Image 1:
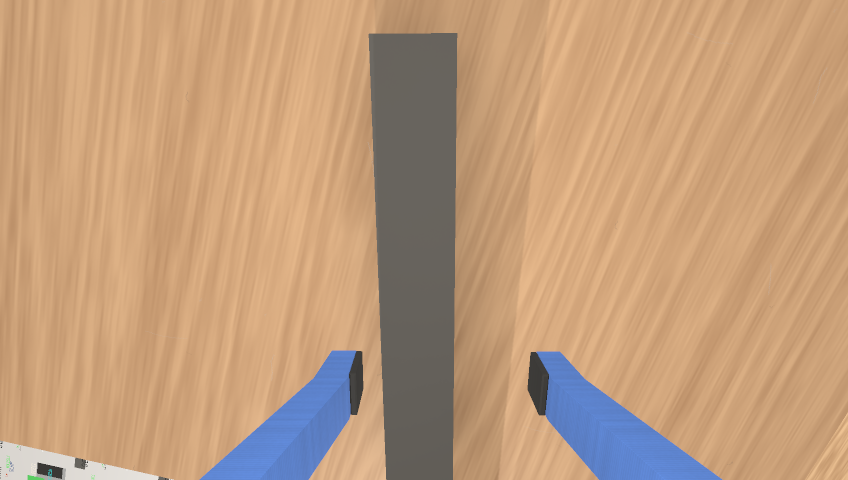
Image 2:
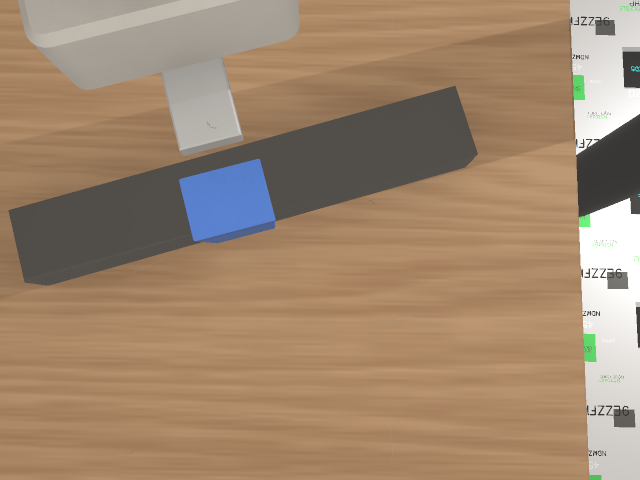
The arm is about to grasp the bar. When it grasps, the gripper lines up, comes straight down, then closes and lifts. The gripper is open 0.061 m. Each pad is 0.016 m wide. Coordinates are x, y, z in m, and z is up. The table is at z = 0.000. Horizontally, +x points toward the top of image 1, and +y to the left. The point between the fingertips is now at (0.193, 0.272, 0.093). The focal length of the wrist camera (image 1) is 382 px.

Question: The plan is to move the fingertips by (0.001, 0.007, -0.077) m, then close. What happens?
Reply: It's held firmly, and lifts cleanly.

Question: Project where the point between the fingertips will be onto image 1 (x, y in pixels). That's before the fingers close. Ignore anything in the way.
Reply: (425, 291)
